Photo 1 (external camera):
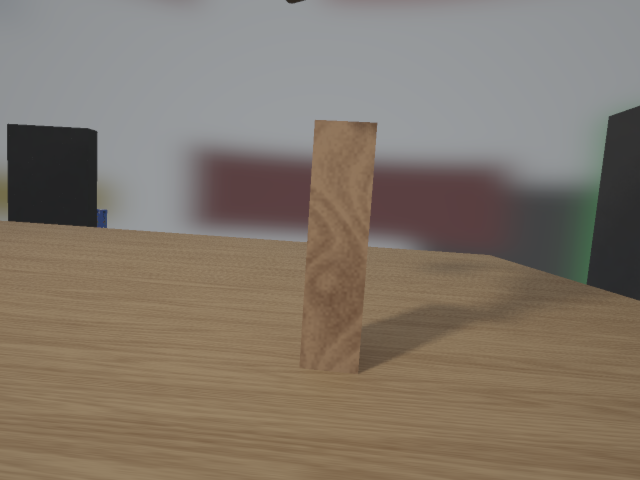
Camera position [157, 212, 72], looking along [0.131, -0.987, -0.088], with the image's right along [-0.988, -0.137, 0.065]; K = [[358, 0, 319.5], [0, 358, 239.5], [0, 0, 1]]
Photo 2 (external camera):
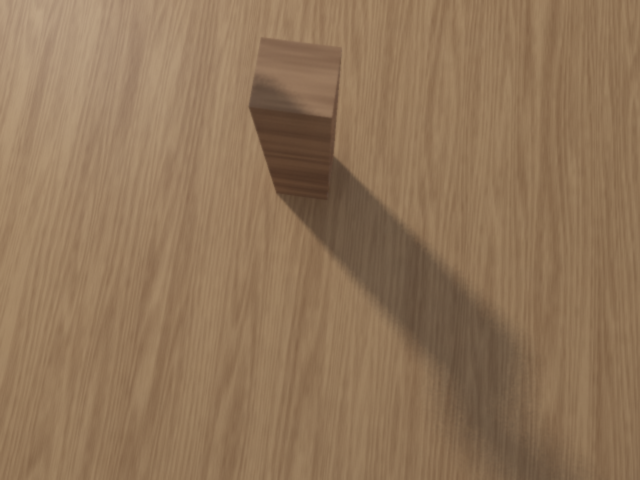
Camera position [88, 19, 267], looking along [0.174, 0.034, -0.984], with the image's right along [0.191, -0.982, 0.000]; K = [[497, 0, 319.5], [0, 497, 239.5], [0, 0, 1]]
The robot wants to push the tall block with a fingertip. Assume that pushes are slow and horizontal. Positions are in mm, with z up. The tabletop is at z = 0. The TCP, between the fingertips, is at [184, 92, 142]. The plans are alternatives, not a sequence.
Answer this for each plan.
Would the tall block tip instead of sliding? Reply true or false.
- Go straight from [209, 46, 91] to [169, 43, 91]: true
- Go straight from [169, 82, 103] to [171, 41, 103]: true
